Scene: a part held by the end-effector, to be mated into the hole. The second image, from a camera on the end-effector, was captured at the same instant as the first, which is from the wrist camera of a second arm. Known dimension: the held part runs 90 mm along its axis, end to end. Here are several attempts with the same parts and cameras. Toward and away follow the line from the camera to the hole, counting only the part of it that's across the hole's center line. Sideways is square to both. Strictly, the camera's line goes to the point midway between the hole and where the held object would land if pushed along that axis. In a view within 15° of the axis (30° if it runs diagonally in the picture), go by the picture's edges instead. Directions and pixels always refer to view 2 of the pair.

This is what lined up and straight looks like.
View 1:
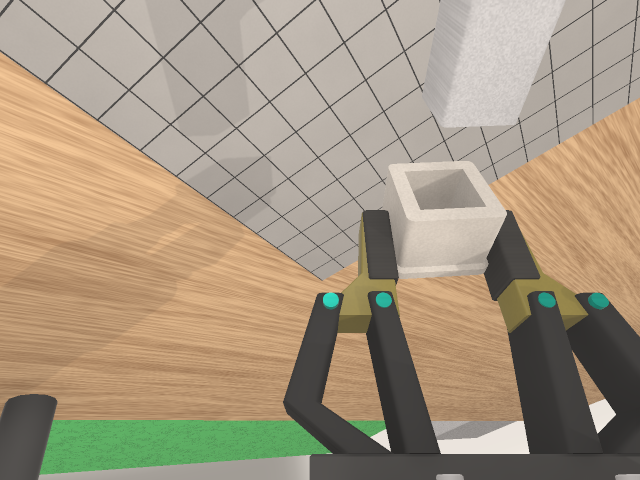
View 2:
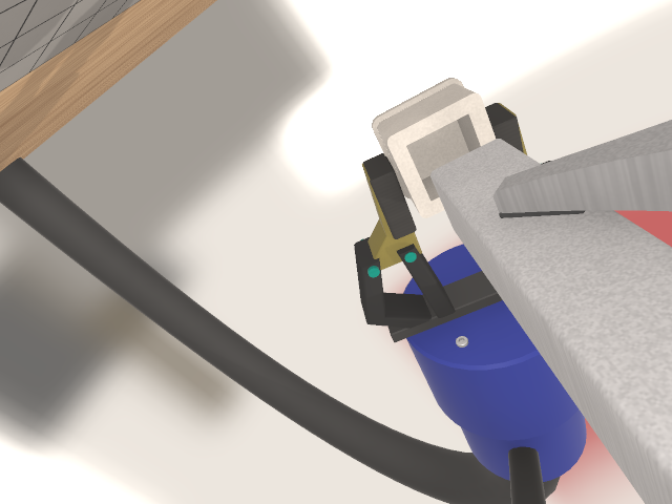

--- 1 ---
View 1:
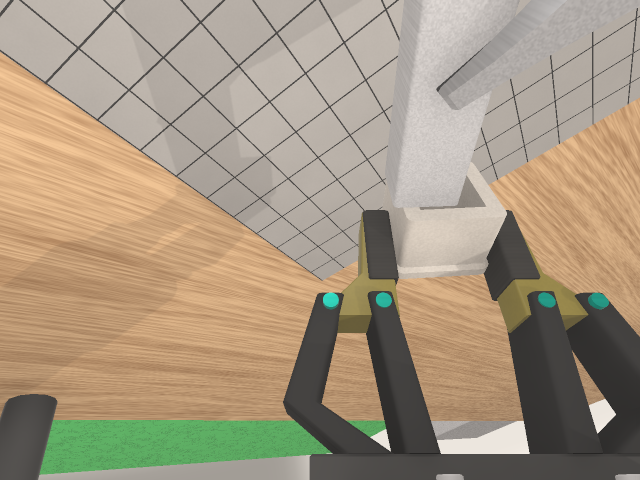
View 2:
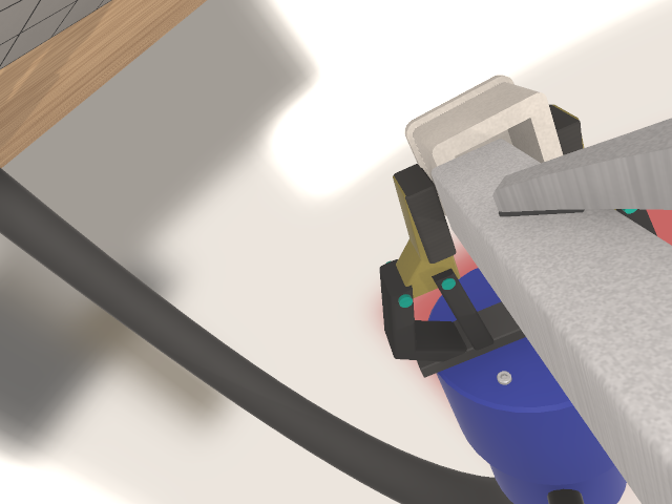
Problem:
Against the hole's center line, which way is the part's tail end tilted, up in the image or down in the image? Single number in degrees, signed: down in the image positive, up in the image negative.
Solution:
0
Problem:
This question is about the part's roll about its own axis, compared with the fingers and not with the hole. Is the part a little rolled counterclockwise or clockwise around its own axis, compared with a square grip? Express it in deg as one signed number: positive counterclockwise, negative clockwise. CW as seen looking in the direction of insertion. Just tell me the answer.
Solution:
-3
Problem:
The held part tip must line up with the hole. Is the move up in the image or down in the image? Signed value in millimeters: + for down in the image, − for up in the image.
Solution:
-3.7
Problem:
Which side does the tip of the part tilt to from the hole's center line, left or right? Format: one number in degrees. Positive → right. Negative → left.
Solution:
1
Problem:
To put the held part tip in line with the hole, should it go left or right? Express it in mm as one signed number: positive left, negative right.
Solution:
-7.2
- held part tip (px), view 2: [477, 187]

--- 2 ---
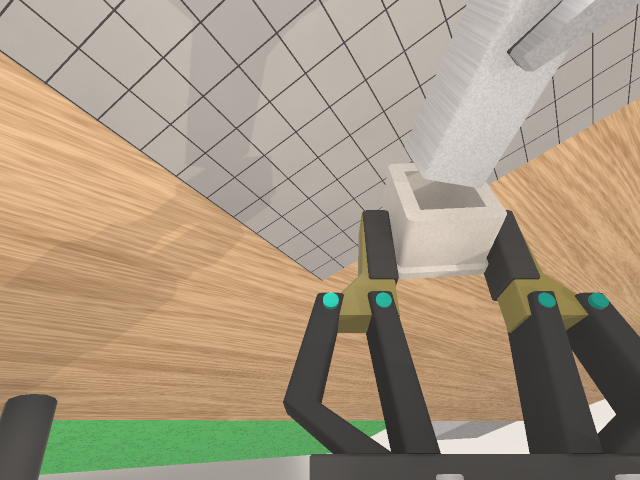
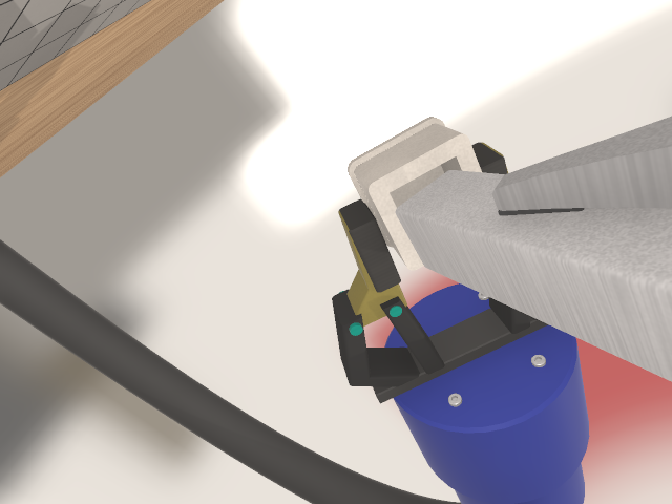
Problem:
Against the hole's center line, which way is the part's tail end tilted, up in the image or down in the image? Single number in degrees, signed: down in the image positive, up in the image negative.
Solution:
-9
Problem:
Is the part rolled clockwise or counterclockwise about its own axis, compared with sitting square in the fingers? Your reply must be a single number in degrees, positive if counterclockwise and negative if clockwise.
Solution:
1
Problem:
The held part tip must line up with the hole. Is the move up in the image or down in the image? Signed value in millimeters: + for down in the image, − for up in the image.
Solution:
-1.2
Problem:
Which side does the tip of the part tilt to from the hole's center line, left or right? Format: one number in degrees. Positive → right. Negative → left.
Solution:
-11
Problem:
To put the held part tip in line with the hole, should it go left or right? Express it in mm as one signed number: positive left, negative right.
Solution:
-2.2
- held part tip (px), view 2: [439, 219]

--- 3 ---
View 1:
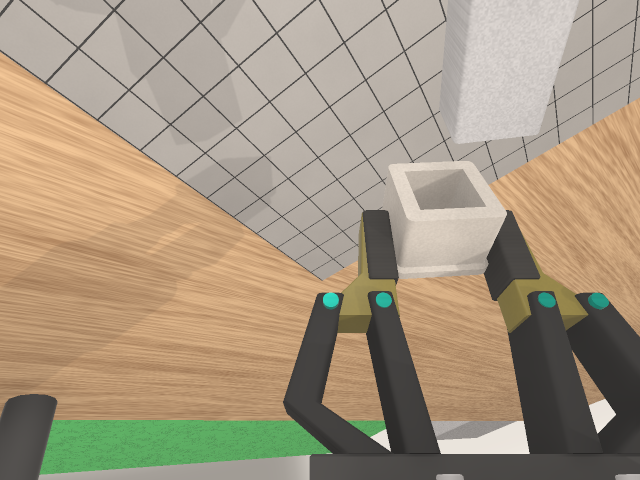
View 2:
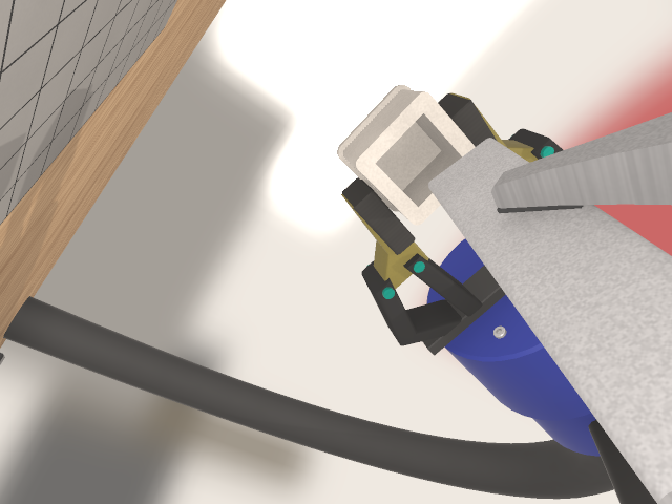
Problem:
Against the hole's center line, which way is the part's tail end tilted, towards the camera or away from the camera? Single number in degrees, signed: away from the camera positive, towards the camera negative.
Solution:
-2
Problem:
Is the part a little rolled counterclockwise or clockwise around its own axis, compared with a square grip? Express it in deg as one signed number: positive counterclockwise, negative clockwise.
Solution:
12
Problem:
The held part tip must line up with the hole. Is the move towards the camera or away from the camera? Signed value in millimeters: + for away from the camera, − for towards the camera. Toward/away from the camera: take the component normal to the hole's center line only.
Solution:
-7.1
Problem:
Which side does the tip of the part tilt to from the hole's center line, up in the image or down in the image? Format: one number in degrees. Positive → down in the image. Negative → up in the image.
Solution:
-8
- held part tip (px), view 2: [477, 188]
